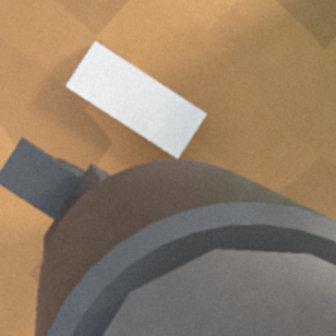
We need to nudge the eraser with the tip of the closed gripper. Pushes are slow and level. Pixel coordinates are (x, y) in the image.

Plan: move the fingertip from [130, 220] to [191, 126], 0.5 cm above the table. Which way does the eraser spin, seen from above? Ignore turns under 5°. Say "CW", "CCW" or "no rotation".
CCW
